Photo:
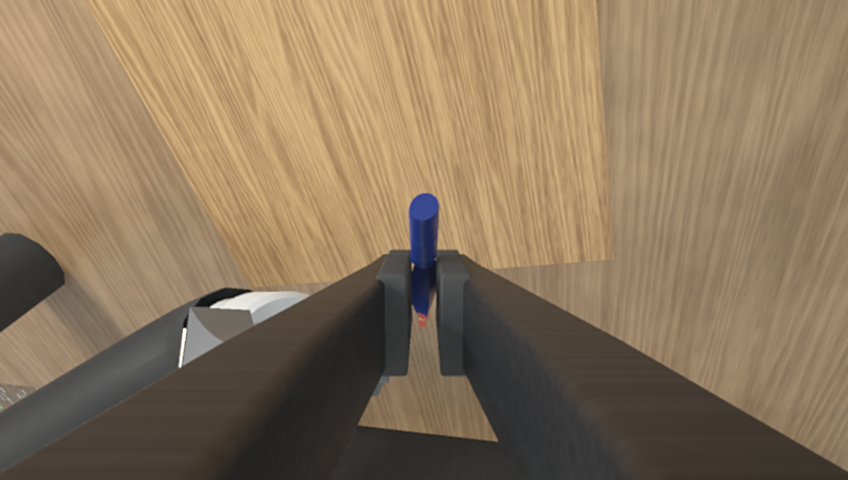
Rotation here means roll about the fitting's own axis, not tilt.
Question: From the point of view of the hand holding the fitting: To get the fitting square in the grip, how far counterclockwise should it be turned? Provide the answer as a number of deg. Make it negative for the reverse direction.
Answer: 21
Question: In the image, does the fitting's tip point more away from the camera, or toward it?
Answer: away
